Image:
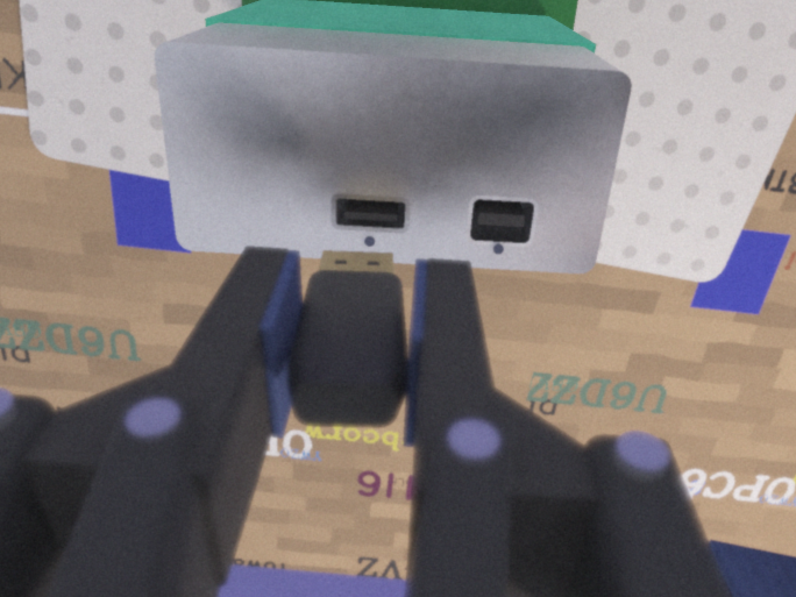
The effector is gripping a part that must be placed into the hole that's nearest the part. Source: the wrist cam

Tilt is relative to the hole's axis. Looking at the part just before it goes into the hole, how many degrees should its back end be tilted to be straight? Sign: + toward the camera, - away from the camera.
-4°
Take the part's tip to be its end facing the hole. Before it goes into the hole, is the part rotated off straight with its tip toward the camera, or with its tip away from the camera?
It's rotated with its tip away from the camera.
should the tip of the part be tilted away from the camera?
no
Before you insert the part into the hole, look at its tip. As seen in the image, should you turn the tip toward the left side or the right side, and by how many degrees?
The right side, 3 degrees
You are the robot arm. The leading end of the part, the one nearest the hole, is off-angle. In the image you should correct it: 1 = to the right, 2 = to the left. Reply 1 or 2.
1
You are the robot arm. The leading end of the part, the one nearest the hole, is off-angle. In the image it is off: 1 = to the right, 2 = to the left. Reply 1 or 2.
2
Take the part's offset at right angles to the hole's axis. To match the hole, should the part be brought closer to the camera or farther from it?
Closer
